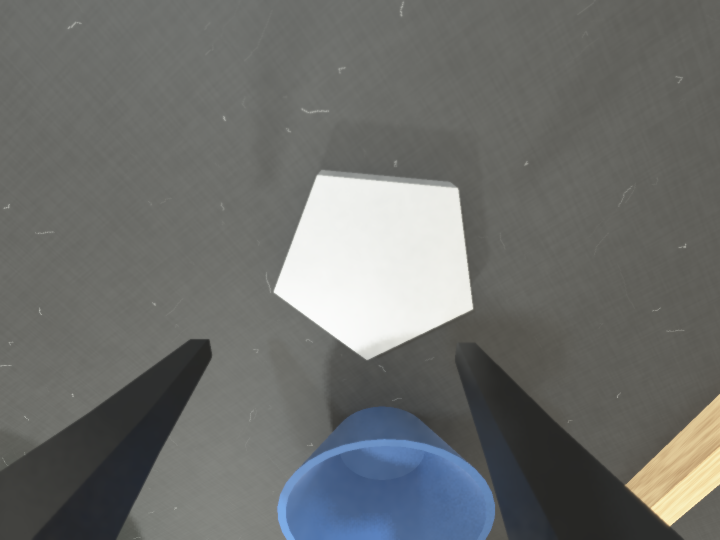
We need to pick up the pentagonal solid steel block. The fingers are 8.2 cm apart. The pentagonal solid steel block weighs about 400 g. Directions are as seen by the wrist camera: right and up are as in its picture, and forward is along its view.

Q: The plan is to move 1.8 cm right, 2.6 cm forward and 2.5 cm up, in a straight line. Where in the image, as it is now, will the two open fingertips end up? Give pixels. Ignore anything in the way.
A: [280, 271] and [482, 274]

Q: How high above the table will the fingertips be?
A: 0.3 cm

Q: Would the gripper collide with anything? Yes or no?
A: Yes
